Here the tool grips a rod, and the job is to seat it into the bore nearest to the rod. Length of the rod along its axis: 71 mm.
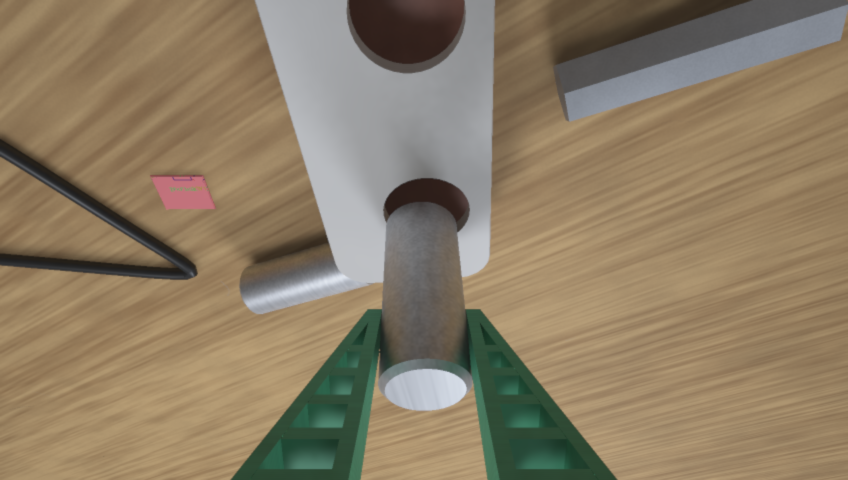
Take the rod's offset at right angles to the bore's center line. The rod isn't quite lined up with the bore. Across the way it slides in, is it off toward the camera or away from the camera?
away
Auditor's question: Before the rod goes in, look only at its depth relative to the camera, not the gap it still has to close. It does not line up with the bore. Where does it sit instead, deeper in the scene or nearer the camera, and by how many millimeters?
Deeper in the scene, 7 mm
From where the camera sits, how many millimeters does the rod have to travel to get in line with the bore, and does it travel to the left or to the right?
2 mm, to the right
